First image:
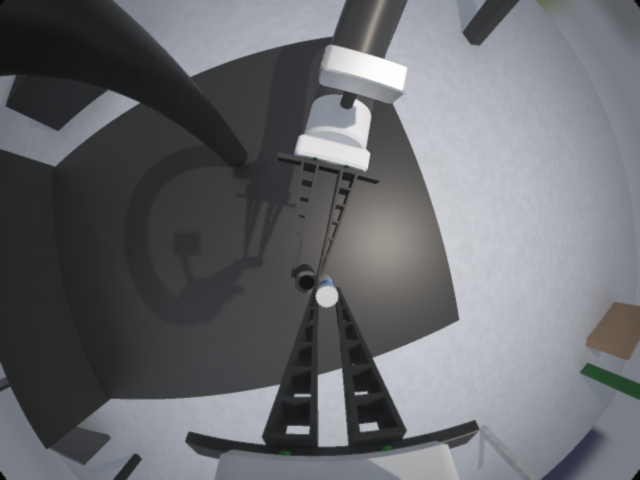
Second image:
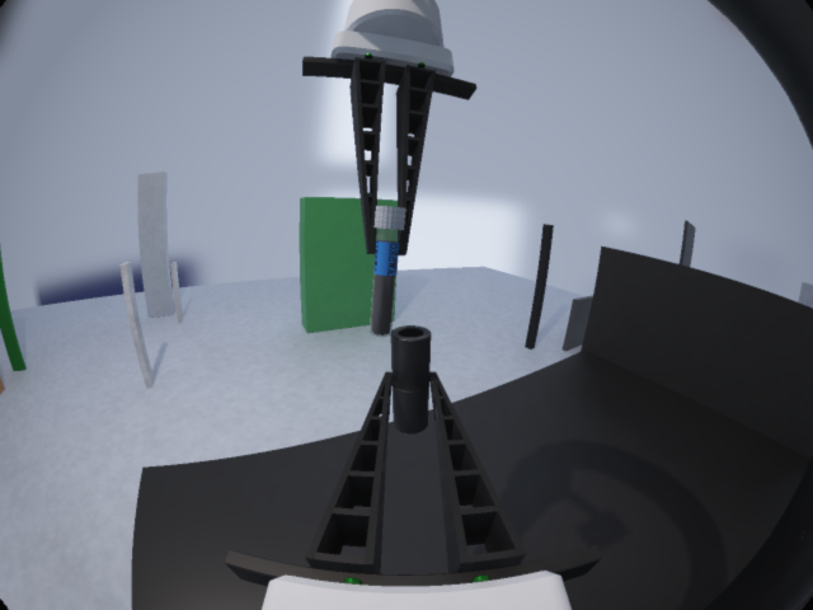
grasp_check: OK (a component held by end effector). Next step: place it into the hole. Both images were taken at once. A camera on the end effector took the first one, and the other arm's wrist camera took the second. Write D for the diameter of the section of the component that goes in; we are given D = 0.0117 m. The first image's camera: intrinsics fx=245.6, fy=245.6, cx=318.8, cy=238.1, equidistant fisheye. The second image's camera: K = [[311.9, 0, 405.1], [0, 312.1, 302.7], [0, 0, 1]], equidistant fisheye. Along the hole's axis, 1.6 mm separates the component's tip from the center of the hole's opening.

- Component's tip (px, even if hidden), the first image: [325, 280]
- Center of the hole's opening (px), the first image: [306, 282]
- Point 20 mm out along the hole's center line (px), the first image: [307, 286]
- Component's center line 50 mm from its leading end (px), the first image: [326, 291]
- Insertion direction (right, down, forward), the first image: [-0.09, 0.00, 1.00]
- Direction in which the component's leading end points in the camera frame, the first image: [0.01, 0.01, 1.00]
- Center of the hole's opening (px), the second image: [410, 332]
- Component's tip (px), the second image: [380, 333]
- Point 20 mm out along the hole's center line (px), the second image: [410, 297]
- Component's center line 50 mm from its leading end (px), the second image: [388, 238]
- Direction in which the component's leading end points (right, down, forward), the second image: [-0.09, 0.96, 0.26]
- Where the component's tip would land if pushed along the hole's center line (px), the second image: [380, 336]
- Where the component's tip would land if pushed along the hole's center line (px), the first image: [325, 280]
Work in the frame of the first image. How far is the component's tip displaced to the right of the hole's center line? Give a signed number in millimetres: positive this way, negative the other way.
+17.0
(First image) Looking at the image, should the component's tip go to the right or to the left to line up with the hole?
Left
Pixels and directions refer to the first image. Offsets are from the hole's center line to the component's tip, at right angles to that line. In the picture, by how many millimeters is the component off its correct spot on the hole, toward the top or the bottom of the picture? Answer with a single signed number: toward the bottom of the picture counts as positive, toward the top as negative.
-2.1 mm
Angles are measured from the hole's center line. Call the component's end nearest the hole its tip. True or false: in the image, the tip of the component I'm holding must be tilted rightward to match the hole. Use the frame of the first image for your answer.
False
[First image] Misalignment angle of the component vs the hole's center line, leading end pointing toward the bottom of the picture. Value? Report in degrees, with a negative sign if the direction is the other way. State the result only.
0
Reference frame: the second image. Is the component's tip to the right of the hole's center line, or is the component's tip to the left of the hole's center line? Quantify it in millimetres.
Left, 16.4 mm
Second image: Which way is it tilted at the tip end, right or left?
left
